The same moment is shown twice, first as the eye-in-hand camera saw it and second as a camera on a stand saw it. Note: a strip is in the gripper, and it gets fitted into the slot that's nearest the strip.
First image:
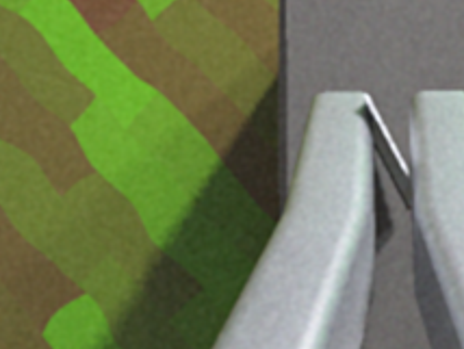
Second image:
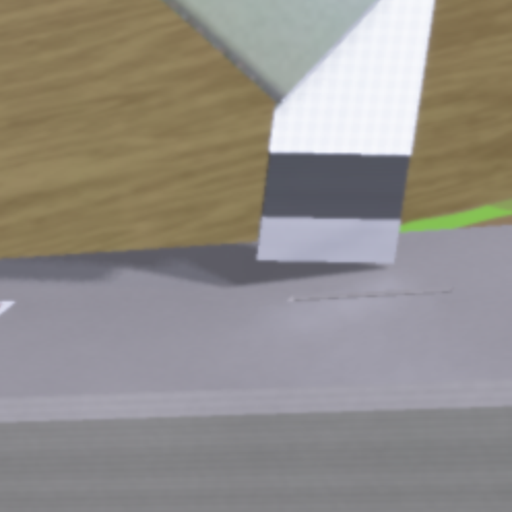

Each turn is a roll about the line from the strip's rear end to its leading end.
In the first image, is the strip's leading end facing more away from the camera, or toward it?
away
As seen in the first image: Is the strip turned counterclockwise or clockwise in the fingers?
counterclockwise
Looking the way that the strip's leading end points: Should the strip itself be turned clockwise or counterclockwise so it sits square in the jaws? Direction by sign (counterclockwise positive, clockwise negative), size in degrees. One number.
-27
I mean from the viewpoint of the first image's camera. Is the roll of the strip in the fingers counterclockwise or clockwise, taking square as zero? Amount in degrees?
counterclockwise, 27°
